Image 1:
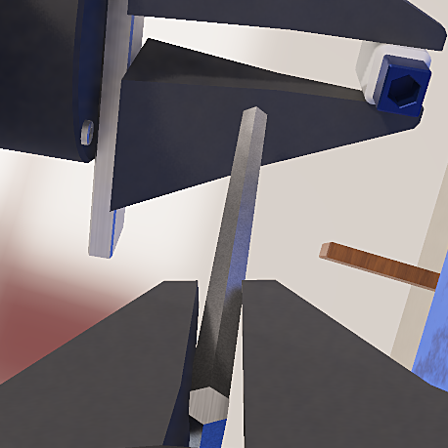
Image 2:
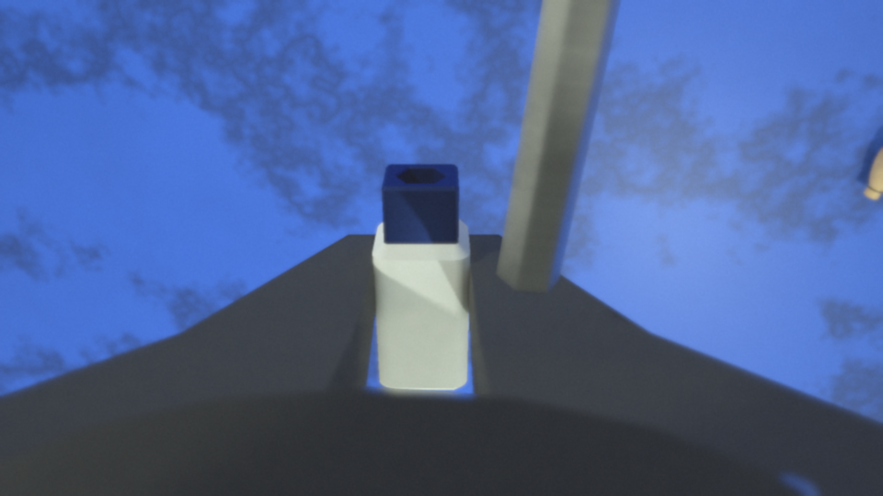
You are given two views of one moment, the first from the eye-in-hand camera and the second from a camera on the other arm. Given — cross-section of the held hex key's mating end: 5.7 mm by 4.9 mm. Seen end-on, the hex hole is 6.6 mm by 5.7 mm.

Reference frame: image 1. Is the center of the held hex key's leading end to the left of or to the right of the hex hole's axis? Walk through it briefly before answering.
Leading end at (254, 118), hex hole at (404, 91)
Gap along the axis ≈ 0.9 mm
Pushed straight in, it lands at (254, 117)
Its miss has a component of 151.9 px to the left
Scale that way ≈ 5.02 px/mm
Offset = 151.9 / 5.02 = 30.3 mm
Answer: left
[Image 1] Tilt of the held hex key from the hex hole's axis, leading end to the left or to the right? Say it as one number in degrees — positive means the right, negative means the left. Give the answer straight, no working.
4
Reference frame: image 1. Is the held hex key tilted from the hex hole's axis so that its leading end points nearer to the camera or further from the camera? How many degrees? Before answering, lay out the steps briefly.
If it were straight, the held hex key would be seen about 19° from end-on
It's seen about 25° from end-on
Its rear end leans 25 - 19 = 6° further from the camera, so its leading end points nearer to the camera
Answer: nearer, 6°
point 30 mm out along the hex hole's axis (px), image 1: (432, 146)
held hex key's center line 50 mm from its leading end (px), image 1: (230, 260)
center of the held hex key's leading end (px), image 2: (527, 279)
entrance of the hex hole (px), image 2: (421, 174)
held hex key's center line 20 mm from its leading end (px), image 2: (570, 59)
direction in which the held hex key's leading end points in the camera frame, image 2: [-0.10, 0.87, 0.48]
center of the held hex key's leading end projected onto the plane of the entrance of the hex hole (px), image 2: (526, 287)
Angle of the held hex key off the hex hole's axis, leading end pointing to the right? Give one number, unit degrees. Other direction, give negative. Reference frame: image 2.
-6
